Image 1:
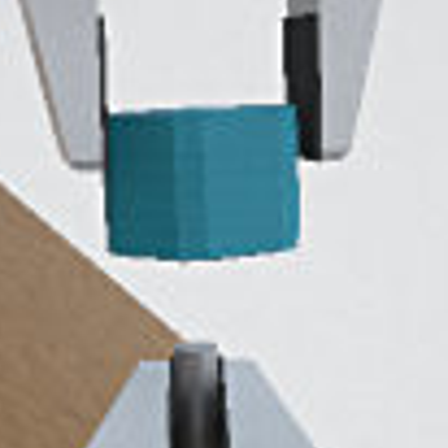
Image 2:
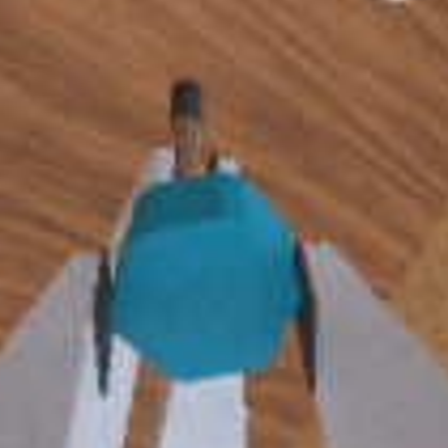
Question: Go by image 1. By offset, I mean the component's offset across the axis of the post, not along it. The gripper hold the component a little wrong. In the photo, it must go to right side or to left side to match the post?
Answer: Left side

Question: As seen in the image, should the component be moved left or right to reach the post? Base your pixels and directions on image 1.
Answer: Left

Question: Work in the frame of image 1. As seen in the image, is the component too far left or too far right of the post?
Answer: Too far right

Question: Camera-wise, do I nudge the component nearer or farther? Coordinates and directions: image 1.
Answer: nearer

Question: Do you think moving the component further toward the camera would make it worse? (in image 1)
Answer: No
